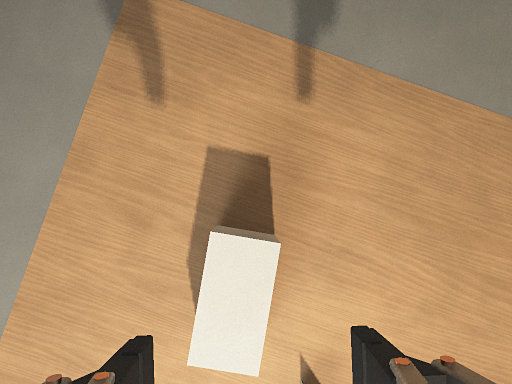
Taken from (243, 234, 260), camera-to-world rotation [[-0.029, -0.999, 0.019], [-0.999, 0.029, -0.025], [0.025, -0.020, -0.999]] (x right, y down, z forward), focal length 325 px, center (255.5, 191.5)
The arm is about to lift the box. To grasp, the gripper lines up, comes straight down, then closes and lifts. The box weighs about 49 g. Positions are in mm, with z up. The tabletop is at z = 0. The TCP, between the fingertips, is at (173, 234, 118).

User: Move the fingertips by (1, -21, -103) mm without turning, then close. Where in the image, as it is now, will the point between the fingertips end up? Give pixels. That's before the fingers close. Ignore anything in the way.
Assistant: (279, 289)

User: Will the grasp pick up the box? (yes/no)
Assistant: no

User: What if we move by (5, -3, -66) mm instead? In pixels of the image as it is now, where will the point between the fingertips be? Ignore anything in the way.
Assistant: (255, 300)

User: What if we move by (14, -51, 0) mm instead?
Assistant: (369, 322)
